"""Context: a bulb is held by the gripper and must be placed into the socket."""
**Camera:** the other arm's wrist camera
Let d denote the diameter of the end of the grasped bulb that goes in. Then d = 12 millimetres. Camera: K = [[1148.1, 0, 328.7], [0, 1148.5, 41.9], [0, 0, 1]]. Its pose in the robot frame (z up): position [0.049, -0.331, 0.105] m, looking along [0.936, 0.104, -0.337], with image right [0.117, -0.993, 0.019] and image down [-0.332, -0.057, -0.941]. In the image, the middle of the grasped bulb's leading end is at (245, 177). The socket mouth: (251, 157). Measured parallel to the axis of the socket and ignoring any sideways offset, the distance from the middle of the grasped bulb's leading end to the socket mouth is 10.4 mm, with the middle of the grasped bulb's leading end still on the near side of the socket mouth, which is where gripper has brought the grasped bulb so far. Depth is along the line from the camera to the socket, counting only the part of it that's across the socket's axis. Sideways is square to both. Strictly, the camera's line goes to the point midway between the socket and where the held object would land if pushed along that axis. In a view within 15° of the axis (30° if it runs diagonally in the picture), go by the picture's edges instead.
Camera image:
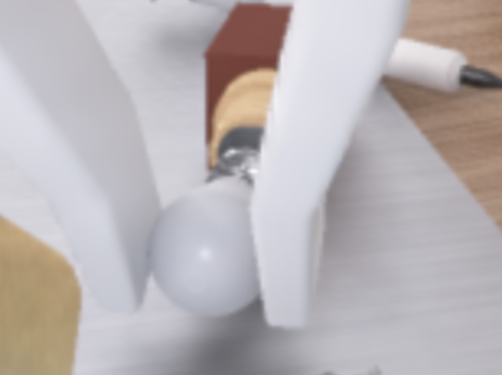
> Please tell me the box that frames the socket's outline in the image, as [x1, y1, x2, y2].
[216, 124, 286, 189]
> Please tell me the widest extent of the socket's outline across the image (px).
72
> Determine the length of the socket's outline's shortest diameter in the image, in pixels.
64
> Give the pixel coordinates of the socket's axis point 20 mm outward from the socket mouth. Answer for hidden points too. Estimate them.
(230, 208)
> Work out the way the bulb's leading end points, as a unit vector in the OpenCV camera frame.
[0.15, -0.35, 0.92]
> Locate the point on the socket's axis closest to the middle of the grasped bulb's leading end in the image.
(240, 182)
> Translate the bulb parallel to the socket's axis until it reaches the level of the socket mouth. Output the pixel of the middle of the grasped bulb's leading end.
(256, 152)
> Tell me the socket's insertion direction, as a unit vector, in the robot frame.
[1.00, 0.00, 0.00]
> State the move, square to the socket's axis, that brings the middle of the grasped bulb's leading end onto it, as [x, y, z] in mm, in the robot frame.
[0.0, 0.9, -1.2]
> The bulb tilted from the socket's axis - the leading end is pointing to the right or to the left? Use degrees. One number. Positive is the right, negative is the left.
1
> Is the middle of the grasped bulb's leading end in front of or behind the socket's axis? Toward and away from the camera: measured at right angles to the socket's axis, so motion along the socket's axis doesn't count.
in front
